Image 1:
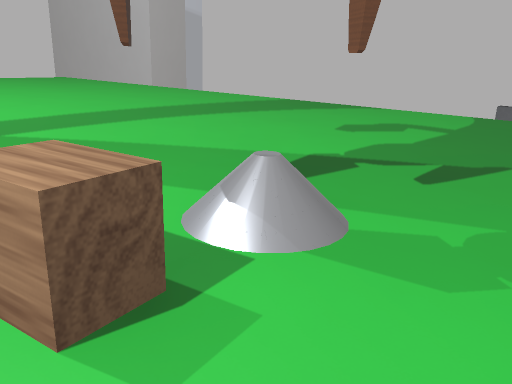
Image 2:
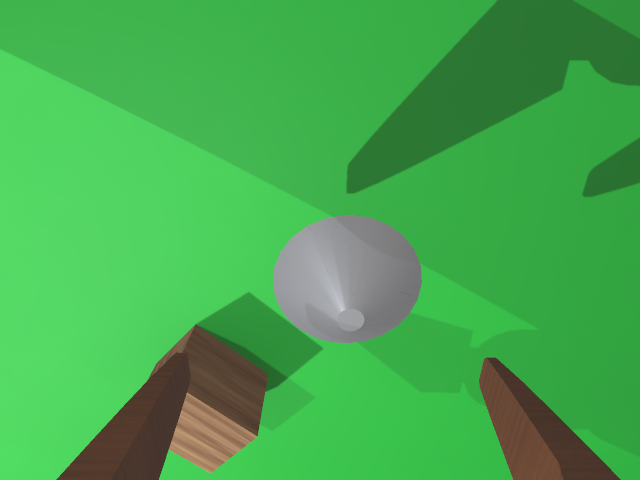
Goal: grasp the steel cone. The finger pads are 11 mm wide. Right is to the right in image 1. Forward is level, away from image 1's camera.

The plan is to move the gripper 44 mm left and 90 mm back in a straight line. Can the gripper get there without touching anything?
Yes
